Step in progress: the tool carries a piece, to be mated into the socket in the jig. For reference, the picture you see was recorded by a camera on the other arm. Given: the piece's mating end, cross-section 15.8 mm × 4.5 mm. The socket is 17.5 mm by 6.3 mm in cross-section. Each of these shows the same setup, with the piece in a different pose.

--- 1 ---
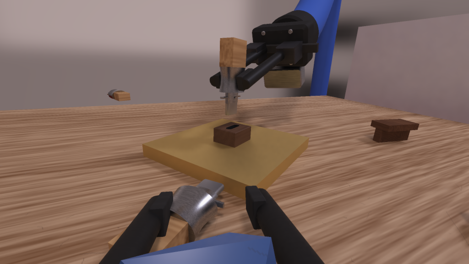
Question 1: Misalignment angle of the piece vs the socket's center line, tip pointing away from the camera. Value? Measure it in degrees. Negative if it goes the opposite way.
-3
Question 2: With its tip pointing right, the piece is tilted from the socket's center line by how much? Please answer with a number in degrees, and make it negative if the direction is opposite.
0
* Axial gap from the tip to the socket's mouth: 12.1 mm

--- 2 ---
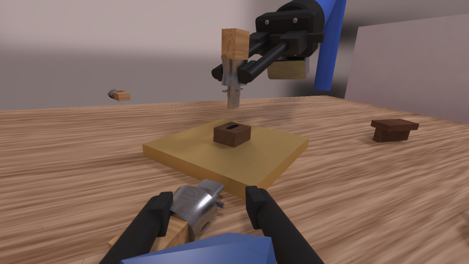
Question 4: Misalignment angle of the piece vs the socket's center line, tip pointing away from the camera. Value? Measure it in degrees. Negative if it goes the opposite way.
0
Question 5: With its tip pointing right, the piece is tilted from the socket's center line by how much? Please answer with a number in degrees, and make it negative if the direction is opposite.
0
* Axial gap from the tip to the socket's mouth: 18.8 mm

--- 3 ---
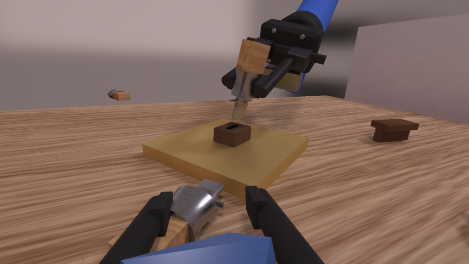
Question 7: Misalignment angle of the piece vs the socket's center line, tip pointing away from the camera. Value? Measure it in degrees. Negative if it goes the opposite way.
3
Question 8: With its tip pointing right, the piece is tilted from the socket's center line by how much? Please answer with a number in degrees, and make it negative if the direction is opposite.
-11
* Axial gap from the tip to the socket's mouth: 10.8 mm

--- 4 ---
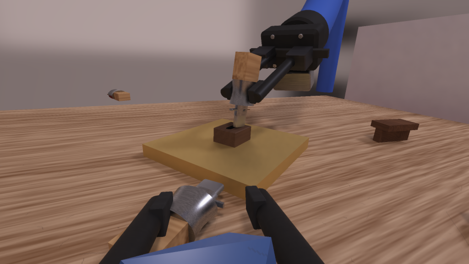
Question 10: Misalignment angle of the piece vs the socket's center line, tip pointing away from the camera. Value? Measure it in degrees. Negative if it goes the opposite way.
-6
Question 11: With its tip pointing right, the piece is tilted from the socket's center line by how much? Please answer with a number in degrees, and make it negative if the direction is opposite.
-5
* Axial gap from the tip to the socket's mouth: 1.2 mm
